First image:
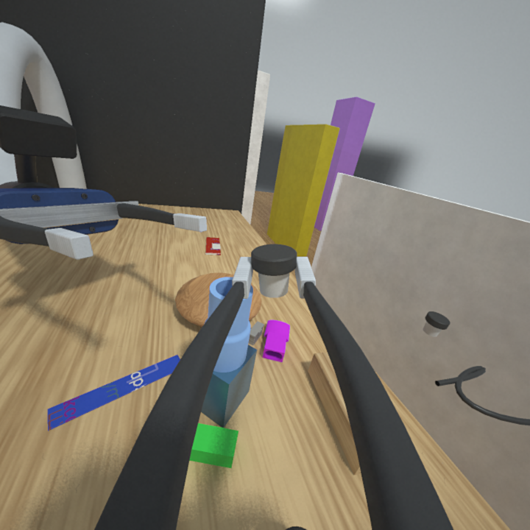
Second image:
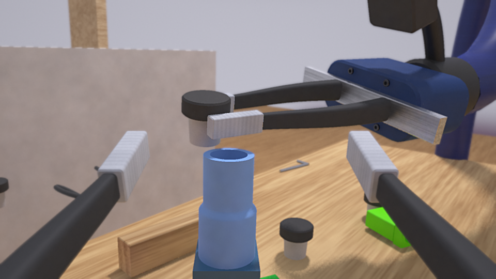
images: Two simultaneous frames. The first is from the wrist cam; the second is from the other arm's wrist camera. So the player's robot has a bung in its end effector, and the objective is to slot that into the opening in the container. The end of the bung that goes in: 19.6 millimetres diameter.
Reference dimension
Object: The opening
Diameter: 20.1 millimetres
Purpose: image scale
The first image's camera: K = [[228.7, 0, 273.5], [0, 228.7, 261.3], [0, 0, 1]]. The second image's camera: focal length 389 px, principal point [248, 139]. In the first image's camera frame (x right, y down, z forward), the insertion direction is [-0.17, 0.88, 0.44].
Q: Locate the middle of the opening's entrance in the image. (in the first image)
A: [231, 288]

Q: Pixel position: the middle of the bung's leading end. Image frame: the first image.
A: [273, 290]

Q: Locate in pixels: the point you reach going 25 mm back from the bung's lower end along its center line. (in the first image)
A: [273, 254]

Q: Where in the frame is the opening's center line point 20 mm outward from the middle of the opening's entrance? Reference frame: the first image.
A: [235, 259]

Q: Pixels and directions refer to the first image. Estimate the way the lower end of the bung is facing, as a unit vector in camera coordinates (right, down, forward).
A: [0.00, 0.92, 0.40]

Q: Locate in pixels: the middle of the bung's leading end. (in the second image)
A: [204, 140]

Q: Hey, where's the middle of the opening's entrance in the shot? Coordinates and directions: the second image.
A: [228, 154]

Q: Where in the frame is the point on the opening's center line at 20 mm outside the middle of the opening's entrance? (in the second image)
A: [229, 117]

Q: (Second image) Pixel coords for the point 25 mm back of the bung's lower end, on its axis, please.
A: [206, 99]

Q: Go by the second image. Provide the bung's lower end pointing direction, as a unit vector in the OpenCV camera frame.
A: [-0.08, 0.92, 0.39]

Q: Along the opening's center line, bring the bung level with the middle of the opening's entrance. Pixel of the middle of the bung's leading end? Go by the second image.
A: [204, 143]

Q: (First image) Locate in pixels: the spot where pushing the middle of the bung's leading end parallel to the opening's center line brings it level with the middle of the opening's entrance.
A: [273, 292]

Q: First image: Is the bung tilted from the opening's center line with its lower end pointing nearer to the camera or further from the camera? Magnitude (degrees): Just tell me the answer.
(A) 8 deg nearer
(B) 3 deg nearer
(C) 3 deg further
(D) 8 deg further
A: B

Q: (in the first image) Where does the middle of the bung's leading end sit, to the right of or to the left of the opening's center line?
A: right

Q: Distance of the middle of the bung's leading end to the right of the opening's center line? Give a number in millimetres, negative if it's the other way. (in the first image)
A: 26.5

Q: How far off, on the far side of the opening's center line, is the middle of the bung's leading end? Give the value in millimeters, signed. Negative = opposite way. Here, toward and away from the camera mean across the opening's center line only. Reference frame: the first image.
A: 2.1

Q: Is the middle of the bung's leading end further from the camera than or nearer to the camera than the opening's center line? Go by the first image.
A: further

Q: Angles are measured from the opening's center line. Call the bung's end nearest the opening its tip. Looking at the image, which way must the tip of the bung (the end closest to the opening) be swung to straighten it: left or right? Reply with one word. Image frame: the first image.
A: left

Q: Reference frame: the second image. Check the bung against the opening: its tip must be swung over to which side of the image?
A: Right

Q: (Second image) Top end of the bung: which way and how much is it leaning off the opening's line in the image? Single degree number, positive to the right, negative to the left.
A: 2°
